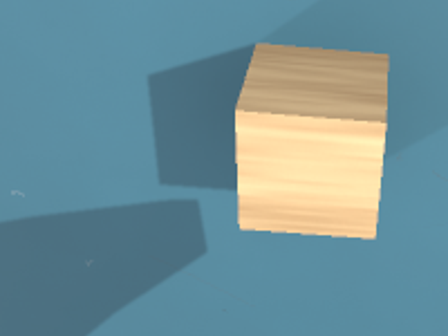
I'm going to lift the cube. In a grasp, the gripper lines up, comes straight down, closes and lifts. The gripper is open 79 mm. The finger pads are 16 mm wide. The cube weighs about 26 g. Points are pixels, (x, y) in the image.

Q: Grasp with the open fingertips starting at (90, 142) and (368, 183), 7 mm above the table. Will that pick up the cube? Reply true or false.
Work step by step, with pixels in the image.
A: Way in: a finger hits the cube at (373, 238).
Answer: false
